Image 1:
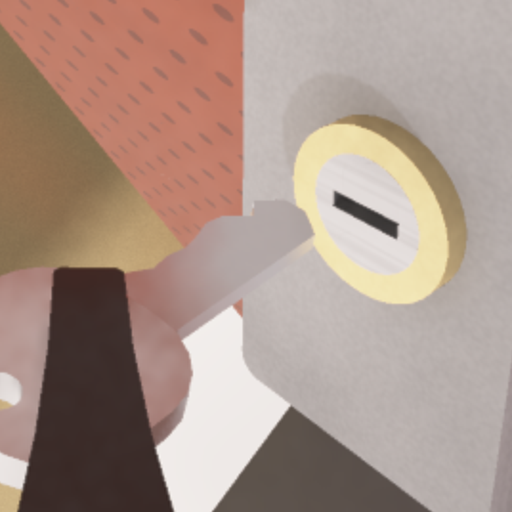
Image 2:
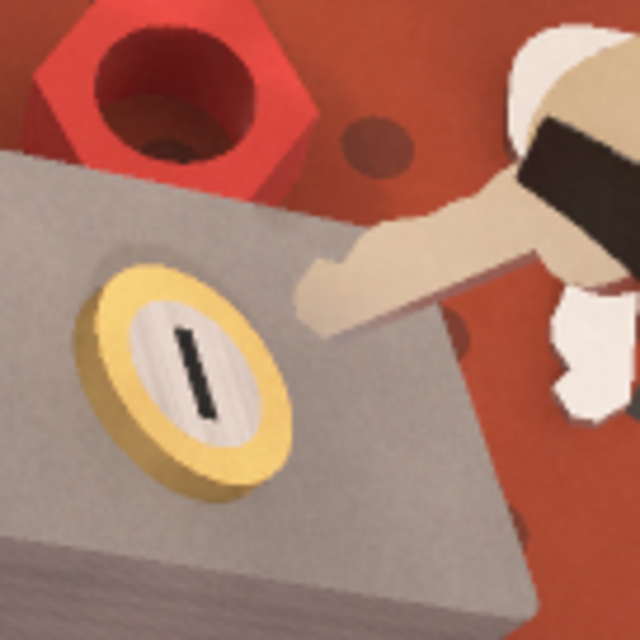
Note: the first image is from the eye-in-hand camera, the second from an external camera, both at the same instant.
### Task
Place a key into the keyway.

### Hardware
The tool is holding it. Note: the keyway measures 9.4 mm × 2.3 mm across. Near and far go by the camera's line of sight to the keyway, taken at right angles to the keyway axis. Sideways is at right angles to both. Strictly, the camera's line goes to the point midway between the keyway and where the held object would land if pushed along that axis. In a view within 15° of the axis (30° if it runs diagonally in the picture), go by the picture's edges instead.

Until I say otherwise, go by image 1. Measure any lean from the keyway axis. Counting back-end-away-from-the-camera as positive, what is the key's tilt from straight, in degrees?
-11 degrees
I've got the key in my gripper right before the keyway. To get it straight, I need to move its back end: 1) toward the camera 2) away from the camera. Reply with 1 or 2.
2
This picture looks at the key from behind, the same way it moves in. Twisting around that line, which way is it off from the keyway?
Clockwise.
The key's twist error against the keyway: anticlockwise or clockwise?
The twist error is clockwise.
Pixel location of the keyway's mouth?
x=365, y=214
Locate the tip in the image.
x=293, y=212
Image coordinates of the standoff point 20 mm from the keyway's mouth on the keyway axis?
x=240, y=285
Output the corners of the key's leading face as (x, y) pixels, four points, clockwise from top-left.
x=285, y=199, x=305, y=210, x=302, y=224, x=281, y=213
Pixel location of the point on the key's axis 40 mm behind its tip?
x=26, y=384
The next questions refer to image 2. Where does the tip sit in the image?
x=302, y=306
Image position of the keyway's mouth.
x=195, y=373
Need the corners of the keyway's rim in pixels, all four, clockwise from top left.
x=171, y=326, x=191, y=329, x=219, y=421, x=199, y=418
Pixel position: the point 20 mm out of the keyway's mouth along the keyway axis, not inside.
x=341, y=259
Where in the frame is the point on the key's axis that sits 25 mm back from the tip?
x=523, y=211
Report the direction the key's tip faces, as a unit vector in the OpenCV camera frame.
[-0.65, 0.42, 0.63]
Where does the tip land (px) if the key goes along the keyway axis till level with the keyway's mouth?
x=226, y=366
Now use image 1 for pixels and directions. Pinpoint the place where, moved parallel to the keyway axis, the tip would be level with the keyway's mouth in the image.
x=357, y=178
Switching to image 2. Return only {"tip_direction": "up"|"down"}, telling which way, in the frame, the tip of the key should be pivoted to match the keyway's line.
{"tip_direction": "down"}
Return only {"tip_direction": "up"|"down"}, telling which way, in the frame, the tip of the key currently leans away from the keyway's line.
{"tip_direction": "up"}
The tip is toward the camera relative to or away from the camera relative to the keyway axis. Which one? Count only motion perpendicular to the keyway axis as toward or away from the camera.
Away
